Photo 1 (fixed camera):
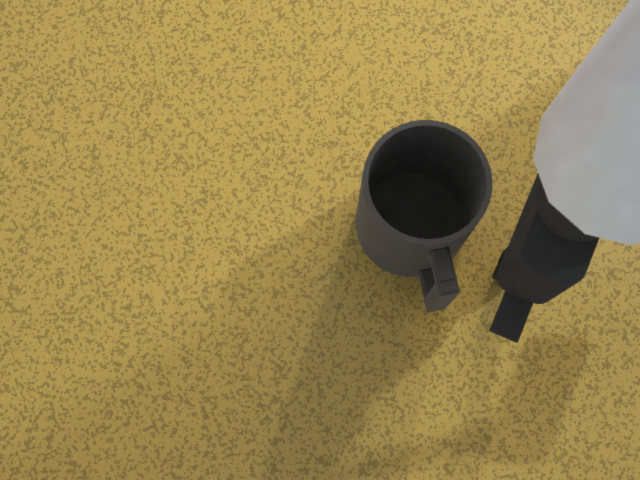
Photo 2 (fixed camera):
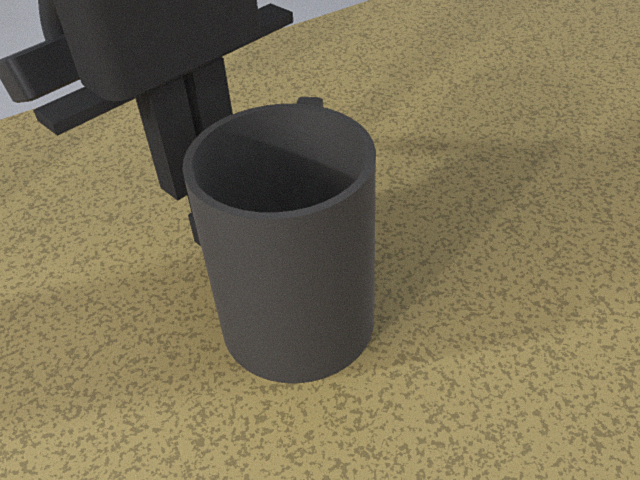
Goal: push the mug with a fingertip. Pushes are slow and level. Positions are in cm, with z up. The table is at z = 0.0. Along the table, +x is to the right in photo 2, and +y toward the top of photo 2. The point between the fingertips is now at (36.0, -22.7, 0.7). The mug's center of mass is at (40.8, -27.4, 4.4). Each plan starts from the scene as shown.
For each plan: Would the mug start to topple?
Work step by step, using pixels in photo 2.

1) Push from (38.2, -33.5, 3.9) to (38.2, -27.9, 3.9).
Center of mass: (293, 247)
Path: (225, 365) to (237, 263)
The push is 3.9 cm up, and the edge of the base is 3.1 cm past the center of mass.
Tipping takes table friction over about 0.8, and most tables have less.
Answer: No.

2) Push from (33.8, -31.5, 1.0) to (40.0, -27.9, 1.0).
Center of mass: (293, 247)
Path: (142, 369) to (283, 303)
The push is 1.0 cm up, and the edge of the base is 3.3 cm past the center of mass.
Tipping takes table friction over about 3.3, and most tables have less.
Answer: No.
